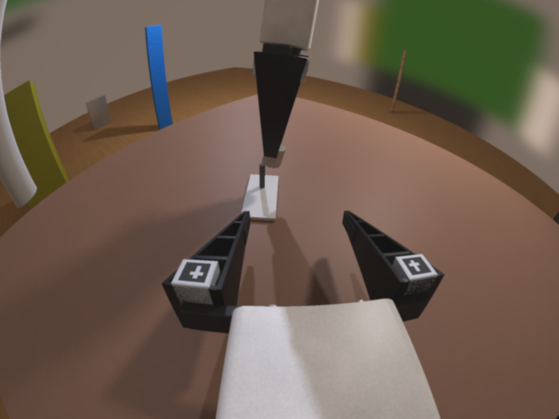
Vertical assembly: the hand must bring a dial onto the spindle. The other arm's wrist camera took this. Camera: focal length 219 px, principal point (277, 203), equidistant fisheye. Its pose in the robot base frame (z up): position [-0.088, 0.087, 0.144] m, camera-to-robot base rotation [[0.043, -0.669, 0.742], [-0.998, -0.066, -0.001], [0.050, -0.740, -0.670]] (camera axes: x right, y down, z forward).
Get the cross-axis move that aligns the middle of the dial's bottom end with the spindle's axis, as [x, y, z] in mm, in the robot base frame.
[0.0, 8.3, 0.0]
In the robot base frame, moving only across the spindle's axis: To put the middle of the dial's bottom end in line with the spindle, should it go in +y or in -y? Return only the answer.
+y
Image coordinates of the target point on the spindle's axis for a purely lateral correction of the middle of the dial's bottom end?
(262, 162)
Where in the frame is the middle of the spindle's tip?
(262, 164)
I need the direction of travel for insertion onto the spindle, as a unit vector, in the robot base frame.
[0.00, 0.00, -1.00]
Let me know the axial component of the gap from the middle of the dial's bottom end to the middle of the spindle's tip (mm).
2
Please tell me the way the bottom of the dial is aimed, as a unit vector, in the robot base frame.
[-0.04, 0.22, -0.97]
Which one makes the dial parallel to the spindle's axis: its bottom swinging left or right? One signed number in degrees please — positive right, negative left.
13
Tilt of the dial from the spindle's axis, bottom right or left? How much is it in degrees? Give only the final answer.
13 deg left
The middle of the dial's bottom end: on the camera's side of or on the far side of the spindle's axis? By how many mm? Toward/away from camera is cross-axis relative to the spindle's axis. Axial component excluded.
1 mm to the camera's side
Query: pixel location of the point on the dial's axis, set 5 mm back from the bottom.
(272, 158)
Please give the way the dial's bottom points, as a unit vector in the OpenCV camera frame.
[-0.27, 0.73, 0.62]
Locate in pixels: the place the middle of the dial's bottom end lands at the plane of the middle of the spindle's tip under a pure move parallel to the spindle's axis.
(270, 165)
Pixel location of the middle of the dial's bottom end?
(271, 163)
